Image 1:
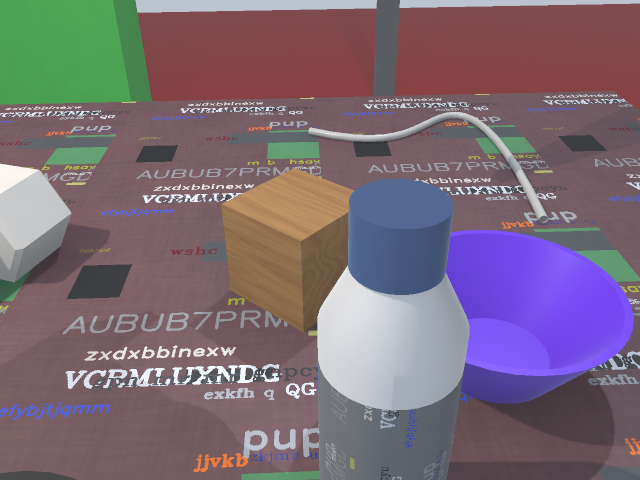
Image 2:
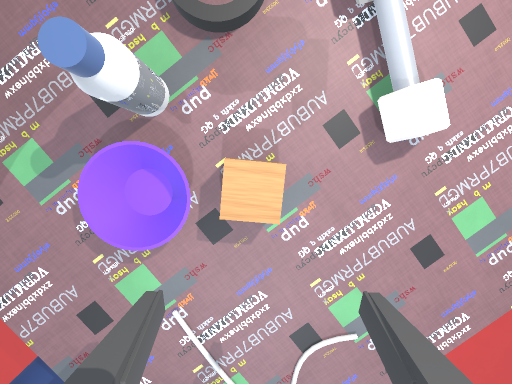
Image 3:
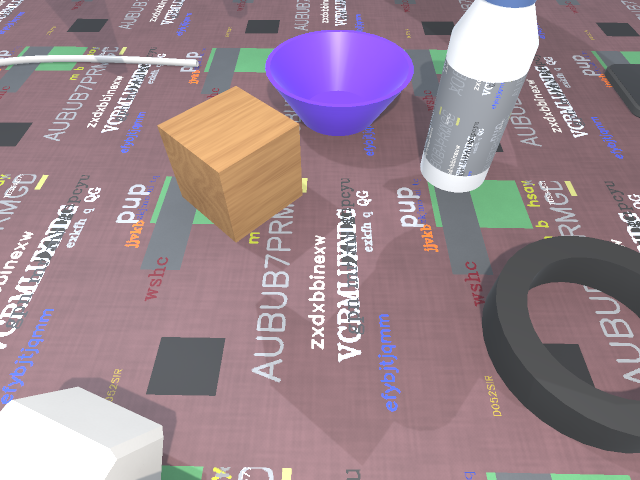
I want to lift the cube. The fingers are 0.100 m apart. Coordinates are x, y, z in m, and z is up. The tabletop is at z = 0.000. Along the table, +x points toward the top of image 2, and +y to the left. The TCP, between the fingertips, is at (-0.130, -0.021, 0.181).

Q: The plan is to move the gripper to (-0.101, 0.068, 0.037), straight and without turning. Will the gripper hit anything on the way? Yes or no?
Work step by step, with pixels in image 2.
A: Path of the gripper's tip: (263, 300) to (167, 199)
Height above the table: 0.181 m to 0.037 m
After 0.145 m, a finger hits the cube at (230, 215).
Answer: Yes

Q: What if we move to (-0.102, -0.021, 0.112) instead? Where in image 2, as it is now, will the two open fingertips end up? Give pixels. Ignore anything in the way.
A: (190, 215) and (324, 217)

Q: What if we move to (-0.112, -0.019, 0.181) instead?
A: (158, 265) and (358, 267)

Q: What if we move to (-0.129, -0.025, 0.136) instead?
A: (190, 262) and (338, 264)

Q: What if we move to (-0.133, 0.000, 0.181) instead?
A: (121, 306) and (319, 307)
